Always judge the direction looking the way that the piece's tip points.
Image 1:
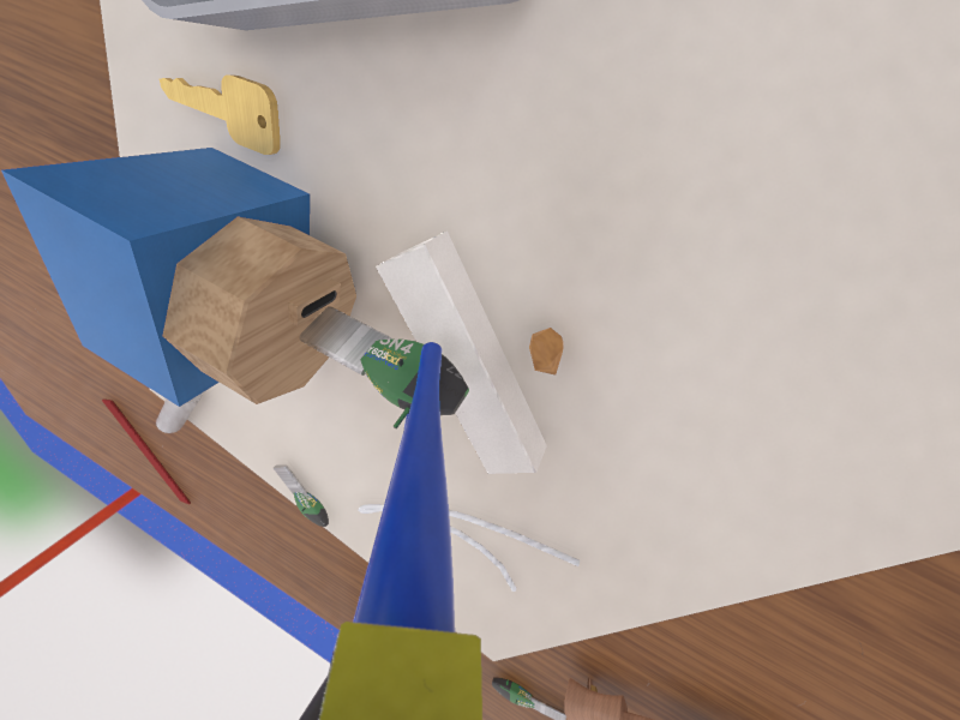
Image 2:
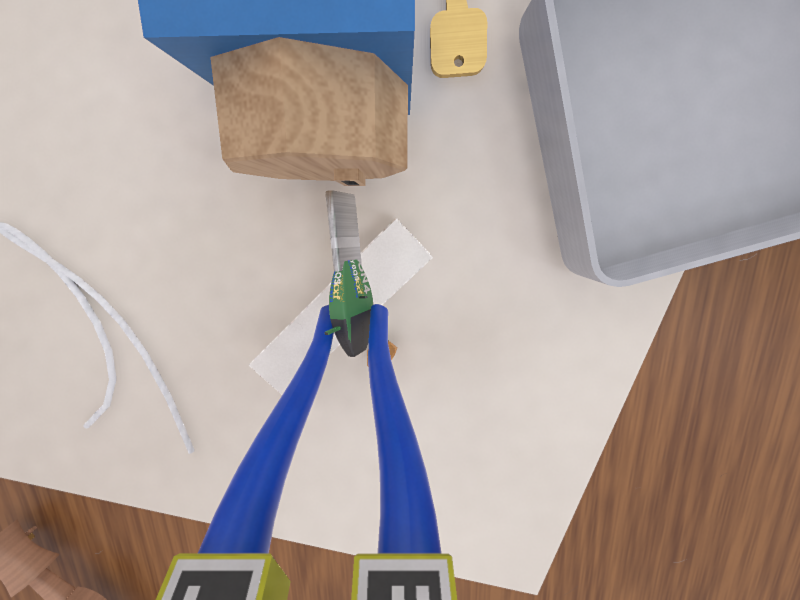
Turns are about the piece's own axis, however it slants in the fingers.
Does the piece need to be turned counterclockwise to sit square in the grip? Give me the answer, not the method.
No
